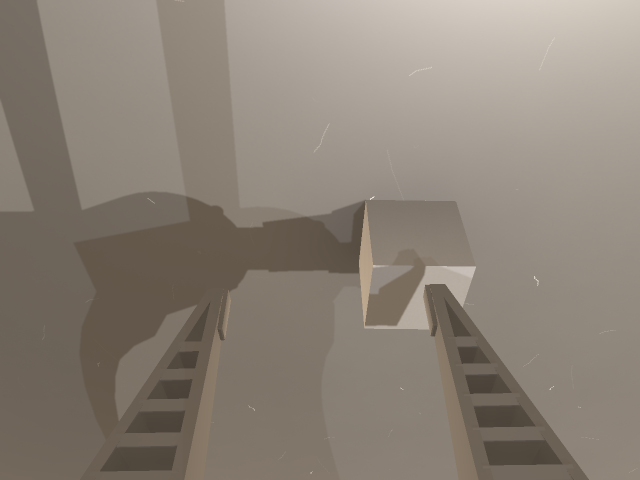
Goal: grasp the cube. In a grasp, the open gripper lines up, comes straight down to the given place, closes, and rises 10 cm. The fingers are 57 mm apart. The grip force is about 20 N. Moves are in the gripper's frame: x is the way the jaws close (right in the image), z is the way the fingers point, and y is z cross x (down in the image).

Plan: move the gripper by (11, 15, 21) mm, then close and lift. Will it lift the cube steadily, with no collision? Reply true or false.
false

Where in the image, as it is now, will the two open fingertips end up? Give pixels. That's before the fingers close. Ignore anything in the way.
(274, 274) and (440, 271)

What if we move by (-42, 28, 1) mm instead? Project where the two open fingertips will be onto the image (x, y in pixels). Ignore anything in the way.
(115, 348) and (287, 345)

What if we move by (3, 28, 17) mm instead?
(254, 308) and (415, 305)
